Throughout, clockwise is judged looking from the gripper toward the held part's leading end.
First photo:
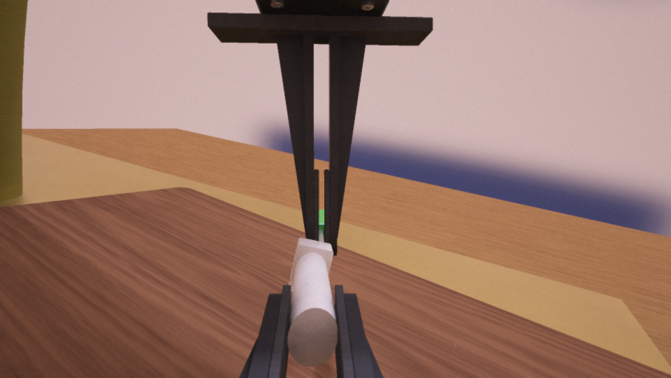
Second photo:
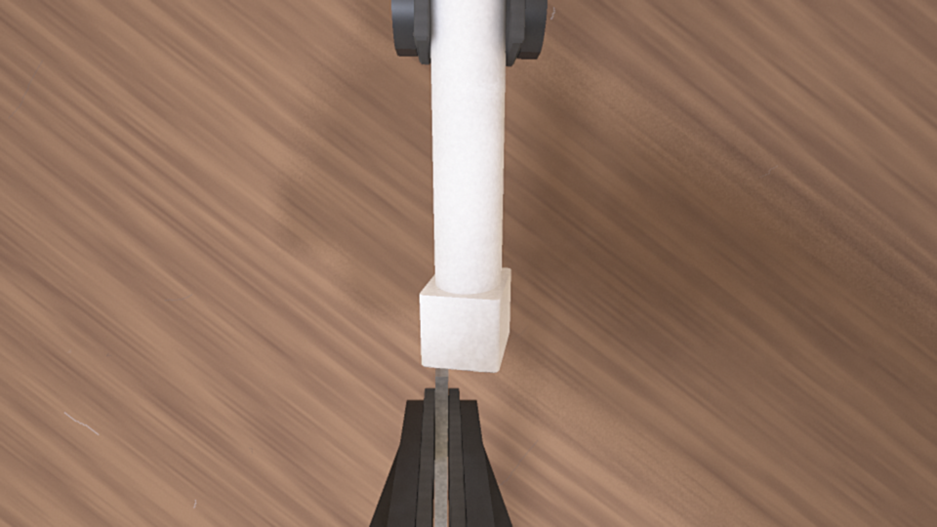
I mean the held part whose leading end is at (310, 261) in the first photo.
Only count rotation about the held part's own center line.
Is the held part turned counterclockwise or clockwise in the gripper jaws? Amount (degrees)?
12° clockwise
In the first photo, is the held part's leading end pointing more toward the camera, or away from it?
Away
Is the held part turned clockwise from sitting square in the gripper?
Yes
